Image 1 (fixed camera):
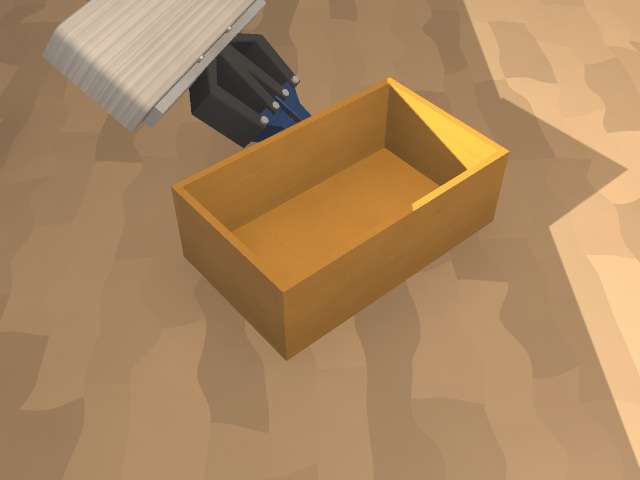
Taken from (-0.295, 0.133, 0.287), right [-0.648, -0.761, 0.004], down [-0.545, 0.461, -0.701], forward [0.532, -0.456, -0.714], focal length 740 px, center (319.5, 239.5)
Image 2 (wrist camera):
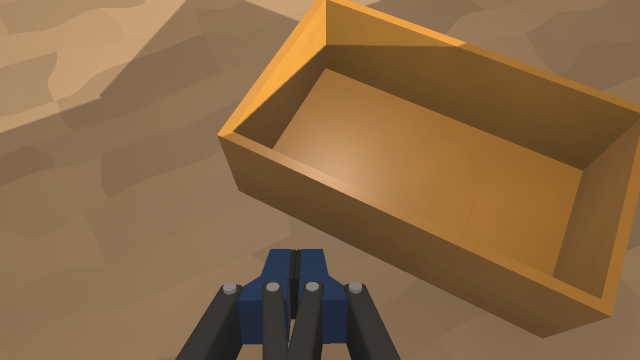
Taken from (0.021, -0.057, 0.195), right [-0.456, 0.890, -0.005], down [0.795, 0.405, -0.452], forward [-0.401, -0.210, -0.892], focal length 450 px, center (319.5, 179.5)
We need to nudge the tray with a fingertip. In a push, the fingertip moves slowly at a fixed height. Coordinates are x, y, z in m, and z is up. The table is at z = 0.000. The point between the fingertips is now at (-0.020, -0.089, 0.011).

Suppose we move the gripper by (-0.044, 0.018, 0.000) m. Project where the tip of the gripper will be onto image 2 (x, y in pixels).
(380, 201)

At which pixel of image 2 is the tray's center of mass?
(423, 161)

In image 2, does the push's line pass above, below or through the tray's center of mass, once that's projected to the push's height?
Through it

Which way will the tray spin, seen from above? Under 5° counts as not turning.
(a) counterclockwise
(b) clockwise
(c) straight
c

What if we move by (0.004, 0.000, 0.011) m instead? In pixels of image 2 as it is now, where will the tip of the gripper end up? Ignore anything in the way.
(291, 269)
